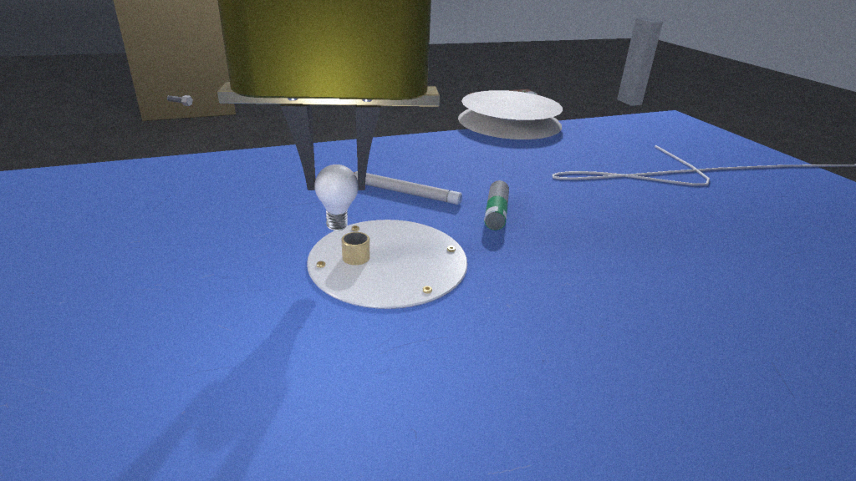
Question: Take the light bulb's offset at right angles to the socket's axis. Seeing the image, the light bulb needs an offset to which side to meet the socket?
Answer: The right
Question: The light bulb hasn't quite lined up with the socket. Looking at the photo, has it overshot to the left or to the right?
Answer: It has overshot to the left.
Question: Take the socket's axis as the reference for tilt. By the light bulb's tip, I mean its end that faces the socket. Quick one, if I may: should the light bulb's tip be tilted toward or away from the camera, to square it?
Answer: Toward
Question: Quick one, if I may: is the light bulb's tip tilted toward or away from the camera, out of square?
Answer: Away
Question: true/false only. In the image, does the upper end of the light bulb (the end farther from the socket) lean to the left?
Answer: false
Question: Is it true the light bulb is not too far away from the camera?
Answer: No
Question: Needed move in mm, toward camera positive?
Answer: 3.3 mm
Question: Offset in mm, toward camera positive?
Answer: -3.3 mm
